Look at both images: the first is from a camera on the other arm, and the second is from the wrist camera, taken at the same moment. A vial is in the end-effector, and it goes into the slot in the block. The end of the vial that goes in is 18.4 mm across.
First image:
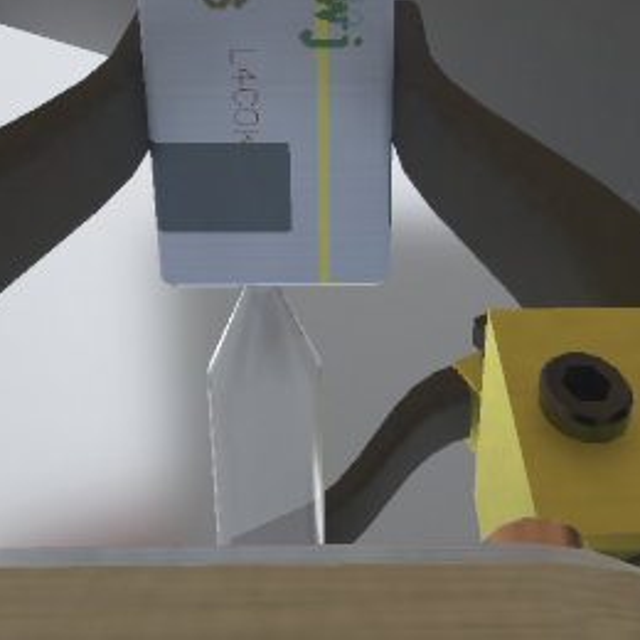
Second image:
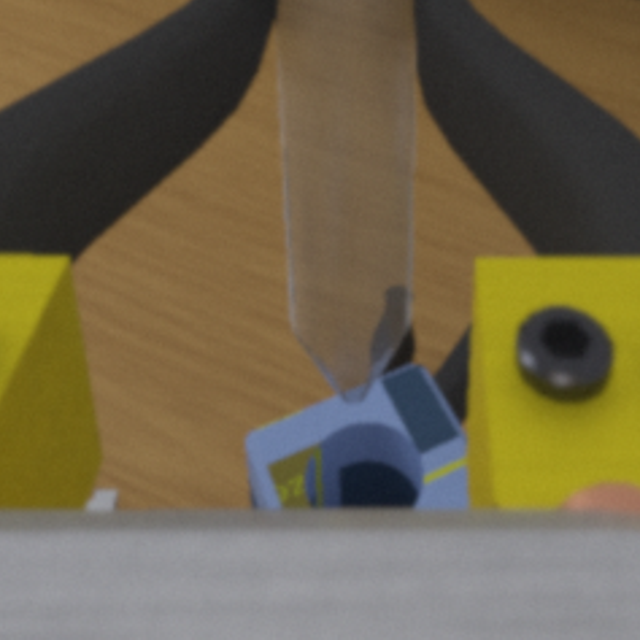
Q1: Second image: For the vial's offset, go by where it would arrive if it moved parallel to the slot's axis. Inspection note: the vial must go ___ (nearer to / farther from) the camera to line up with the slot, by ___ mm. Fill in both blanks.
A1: Nearer to, 5.2 mm
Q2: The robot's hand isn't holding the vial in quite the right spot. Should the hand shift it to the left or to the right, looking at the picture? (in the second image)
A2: It should shift it to the right.
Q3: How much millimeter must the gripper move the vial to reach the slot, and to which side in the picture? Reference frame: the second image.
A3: 1.6 mm to the right
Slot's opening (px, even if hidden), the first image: (294, 213)
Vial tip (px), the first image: (261, 283)
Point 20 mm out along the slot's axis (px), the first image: (297, 322)
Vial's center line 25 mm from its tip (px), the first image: (266, 411)
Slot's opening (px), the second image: (364, 475)
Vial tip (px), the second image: (353, 391)
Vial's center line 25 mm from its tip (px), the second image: (350, 269)
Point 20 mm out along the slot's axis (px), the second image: (363, 383)
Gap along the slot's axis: 12.3 mm
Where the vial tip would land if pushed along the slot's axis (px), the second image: (354, 446)
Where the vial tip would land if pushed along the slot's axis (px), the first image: (258, 214)
